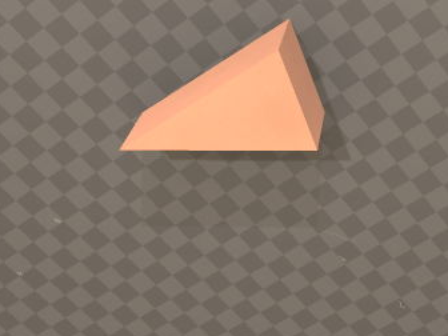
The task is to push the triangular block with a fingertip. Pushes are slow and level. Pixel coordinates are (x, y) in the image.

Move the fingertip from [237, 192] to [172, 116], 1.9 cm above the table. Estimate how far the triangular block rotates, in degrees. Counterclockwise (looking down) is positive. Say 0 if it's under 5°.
-24
